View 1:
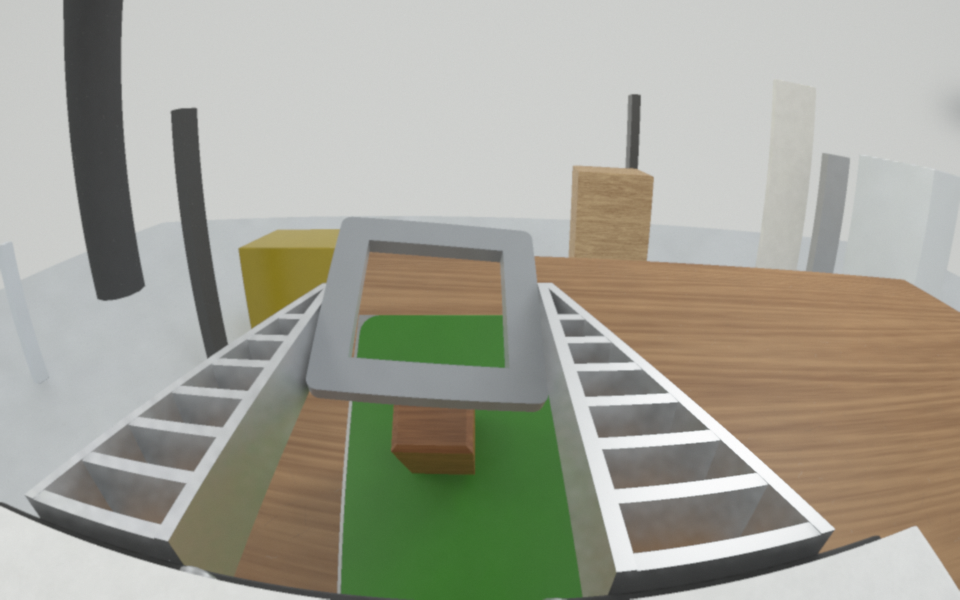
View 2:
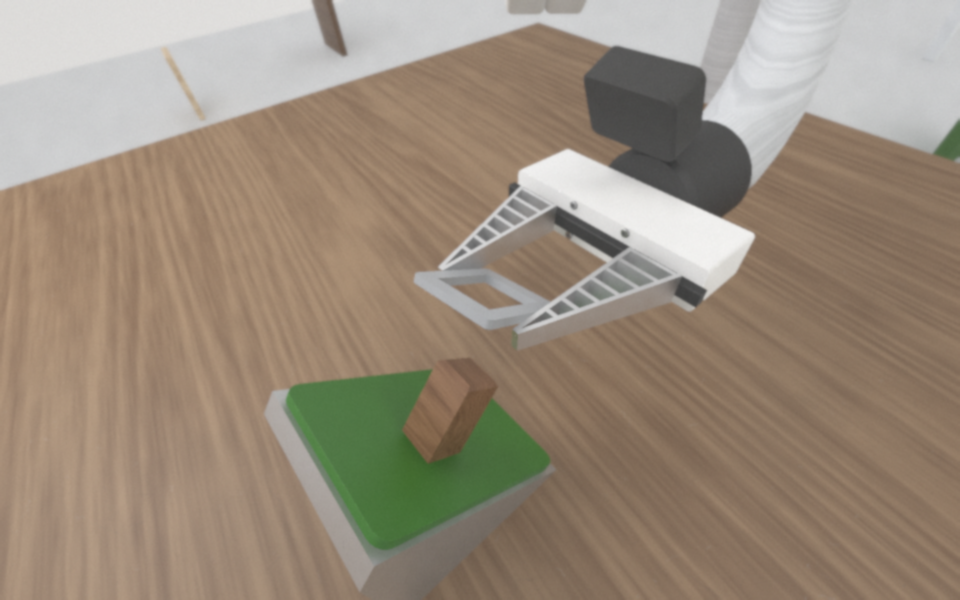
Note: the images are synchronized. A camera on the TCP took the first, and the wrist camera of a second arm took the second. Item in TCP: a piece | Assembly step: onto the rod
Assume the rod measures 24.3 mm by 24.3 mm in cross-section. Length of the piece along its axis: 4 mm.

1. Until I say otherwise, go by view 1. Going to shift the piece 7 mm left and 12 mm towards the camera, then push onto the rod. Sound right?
No. Tilt the piece's rear end 10° left and 7° towards the camera, pivoting on its leading end. Then make that move, and slide it straight on.
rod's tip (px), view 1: (432, 411)
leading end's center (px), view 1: (431, 310)
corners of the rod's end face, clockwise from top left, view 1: (400, 379), (466, 380), (466, 445), (396, 444)
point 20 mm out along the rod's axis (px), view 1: (425, 391)
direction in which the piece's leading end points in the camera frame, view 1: [-0.14, 0.60, 0.78]
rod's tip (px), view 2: (470, 370)
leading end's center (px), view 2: (485, 298)
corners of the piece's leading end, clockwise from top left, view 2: (411, 281), (484, 275), (557, 315), (487, 331)
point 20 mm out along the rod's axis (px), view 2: (487, 338)
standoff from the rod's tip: 41 mm
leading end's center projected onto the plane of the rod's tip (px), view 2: (448, 369)
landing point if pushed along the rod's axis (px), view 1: (443, 370)

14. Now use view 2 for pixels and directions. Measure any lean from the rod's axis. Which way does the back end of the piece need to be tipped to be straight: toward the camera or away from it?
The back end needs to be tipped away from the camera.

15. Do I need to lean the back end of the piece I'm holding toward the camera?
No.
